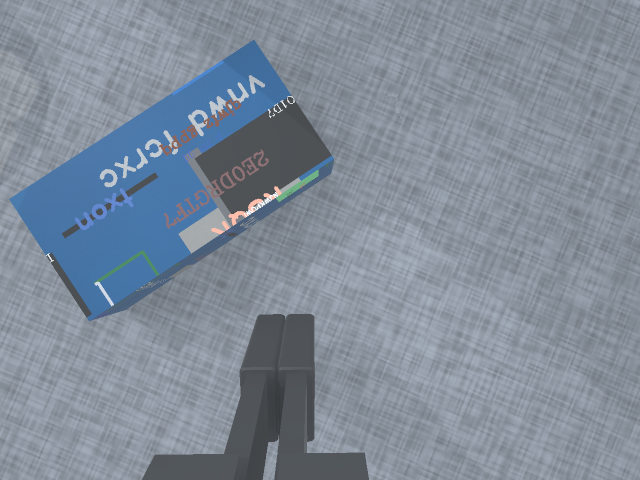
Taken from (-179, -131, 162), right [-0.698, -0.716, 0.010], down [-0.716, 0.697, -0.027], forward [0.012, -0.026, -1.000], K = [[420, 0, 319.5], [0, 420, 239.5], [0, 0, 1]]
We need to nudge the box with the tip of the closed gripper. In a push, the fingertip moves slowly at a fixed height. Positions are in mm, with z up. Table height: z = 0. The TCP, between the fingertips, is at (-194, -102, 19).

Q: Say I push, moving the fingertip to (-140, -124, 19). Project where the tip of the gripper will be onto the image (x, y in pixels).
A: (220, 184)

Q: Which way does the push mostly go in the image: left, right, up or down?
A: up

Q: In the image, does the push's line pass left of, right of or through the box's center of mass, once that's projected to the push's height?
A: Right of it

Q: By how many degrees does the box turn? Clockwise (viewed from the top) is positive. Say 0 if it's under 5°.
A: -24
